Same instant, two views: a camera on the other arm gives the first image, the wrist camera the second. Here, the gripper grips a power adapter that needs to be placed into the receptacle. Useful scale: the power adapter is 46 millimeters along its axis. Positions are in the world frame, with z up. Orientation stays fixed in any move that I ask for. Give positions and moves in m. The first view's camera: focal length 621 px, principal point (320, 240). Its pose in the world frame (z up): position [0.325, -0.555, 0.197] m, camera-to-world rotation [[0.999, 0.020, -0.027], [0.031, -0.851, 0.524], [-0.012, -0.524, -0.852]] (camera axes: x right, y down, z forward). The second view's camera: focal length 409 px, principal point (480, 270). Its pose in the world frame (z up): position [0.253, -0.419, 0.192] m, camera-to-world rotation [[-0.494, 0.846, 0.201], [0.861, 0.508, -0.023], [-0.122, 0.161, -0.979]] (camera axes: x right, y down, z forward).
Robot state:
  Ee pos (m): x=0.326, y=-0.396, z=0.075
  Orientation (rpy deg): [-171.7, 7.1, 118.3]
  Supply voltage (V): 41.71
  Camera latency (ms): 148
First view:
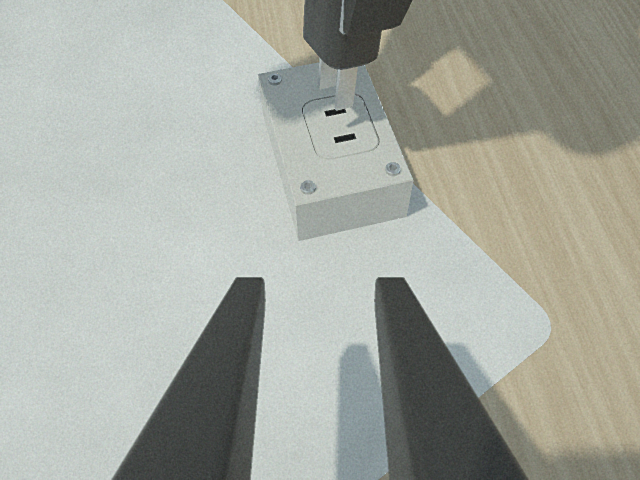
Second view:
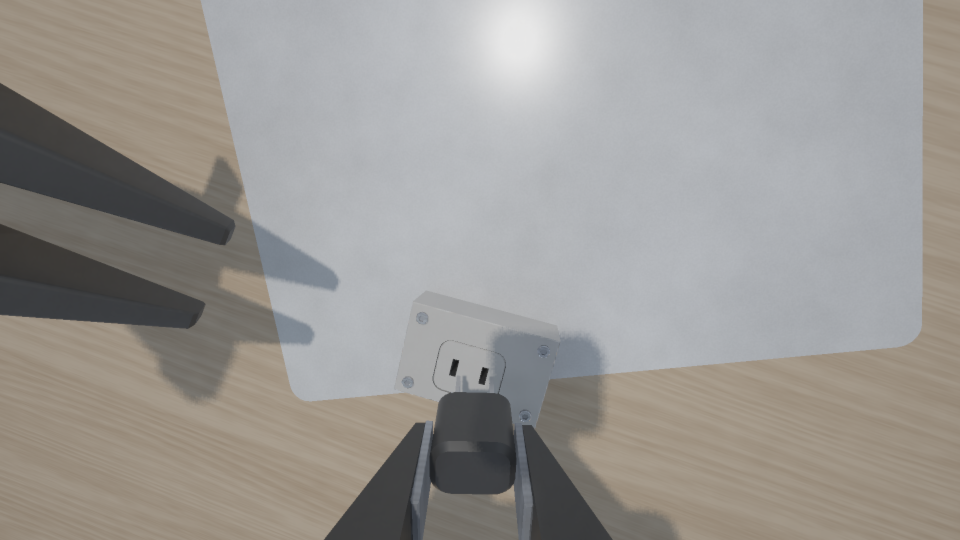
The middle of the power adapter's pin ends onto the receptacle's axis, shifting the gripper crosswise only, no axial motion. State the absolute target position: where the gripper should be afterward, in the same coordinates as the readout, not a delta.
x=0.328, y=-0.399, z=0.075
